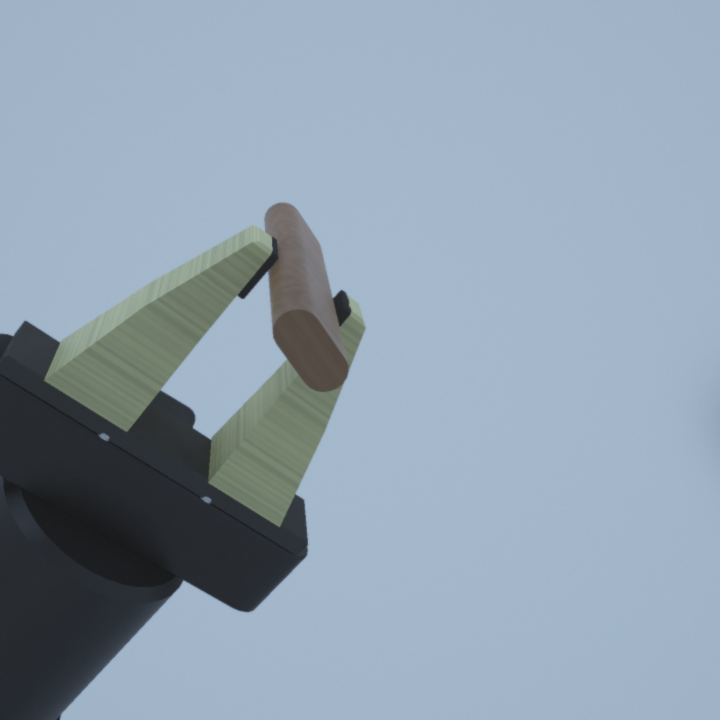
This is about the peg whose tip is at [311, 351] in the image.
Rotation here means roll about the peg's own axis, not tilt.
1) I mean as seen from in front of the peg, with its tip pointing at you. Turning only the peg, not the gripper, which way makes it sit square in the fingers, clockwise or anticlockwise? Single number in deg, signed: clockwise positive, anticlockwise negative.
-18

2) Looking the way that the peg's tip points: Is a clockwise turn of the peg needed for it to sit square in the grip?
Yes

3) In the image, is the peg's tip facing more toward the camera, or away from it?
Toward
